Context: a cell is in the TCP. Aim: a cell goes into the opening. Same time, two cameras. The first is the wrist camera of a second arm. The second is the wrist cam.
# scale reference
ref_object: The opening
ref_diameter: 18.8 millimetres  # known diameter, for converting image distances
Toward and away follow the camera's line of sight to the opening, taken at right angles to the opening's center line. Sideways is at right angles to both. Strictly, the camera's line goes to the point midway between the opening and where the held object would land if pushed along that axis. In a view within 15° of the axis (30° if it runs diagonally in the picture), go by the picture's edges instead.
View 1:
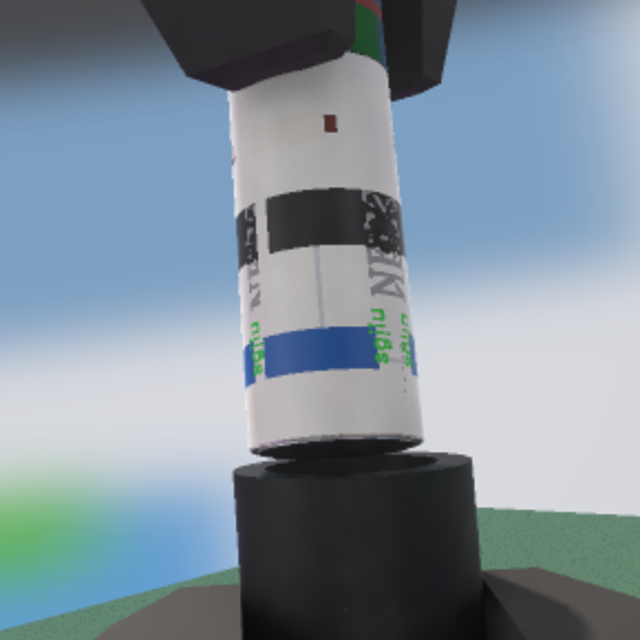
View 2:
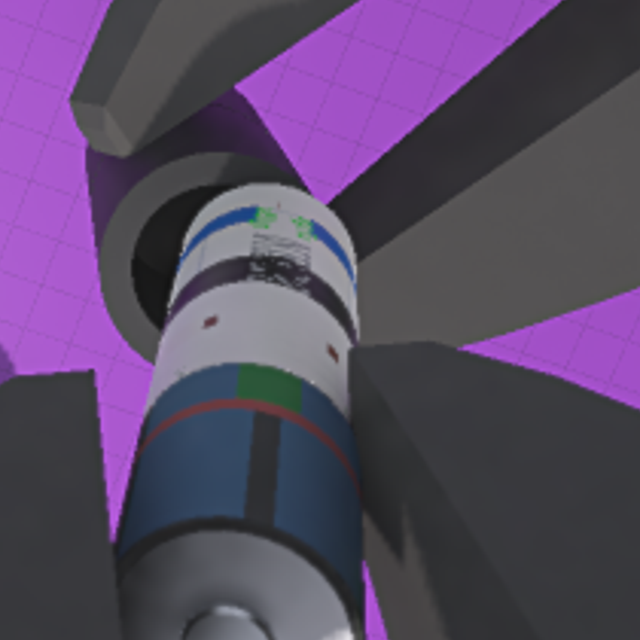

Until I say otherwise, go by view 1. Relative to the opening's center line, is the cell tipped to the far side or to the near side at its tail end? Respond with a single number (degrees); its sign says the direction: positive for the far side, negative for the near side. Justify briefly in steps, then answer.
If it were straight, the cell would be seen about 85° from end-on
It's seen about 97° from end-on
Its tail end leans 97 - 85 = 12° to the far side, so its tip points to the near side
So: 12
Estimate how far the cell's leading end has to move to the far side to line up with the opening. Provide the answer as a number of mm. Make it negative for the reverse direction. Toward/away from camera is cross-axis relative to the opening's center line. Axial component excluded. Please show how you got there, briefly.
View 1: tip at (336,449), opening at (350,464)
View 2: tip at (268,263), opening at (218,268)
Let g be the gap along the axis, d the offset away from view 1's camera, and s the offset to the right in view 1
s ≈ -1.4 mm
In view 1 it looks 1.5 mm out along the axis: 0.99 g + 0.1 d = 1.5
In view 2 it looks 5.2 mm across the axis (right is positive): -0.99 d - 0.15 s = 5.2
Solving: g = 2.0 mm, d = -5.0 mm
So: 5.0
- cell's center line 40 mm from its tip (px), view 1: (308,99)
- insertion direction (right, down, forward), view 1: [0.06, 0.99, -0.08]
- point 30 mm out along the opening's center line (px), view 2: (255,369)
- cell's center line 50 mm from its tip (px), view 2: (241,519)
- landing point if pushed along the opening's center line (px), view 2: (265,257)
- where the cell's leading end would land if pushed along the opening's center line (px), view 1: (337,469)
